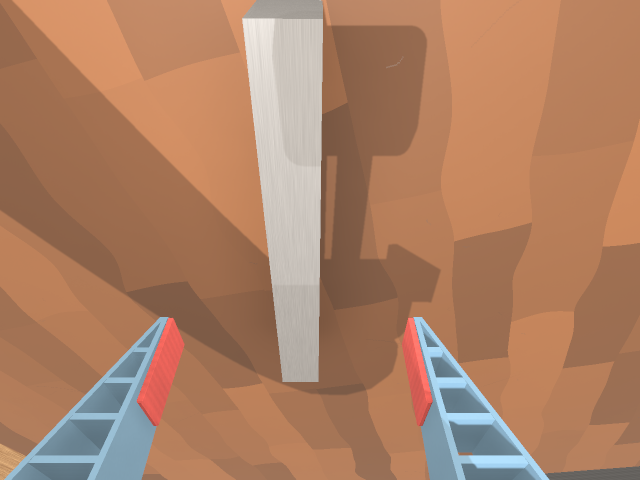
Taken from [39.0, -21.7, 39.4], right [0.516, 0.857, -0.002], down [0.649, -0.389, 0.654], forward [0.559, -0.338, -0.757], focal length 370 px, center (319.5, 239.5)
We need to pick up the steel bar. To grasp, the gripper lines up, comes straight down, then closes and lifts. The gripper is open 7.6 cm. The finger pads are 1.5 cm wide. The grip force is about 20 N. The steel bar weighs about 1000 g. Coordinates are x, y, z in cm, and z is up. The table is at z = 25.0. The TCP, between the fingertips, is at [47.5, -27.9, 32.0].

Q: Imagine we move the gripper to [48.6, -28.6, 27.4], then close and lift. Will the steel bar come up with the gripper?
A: Yes.

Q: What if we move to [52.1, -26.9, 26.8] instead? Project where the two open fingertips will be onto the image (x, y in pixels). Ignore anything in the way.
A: [291, 284] and [442, 284]

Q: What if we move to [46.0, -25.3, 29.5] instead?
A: [226, 224] and [448, 223]

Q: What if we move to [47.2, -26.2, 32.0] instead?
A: [211, 309] and [451, 309]

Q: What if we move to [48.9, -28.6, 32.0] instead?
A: [195, 356] and [403, 356]

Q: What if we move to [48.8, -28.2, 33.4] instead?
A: [191, 390] and [420, 390]

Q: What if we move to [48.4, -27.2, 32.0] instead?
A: [214, 338] and [434, 338]

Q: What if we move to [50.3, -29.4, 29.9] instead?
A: [216, 333] and [390, 333]

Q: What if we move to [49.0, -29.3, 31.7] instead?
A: [184, 356] and [385, 355]
